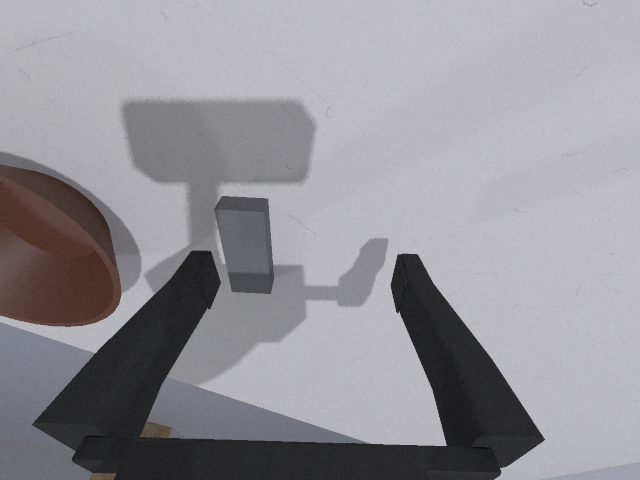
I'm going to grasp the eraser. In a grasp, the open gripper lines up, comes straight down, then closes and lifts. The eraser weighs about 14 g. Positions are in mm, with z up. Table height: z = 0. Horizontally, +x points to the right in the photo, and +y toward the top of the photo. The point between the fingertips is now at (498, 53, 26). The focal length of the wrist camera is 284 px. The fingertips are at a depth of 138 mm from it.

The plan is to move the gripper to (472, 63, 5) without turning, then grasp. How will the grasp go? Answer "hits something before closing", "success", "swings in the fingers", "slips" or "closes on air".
success

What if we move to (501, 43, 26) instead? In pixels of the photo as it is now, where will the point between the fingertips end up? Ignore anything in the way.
(311, 282)
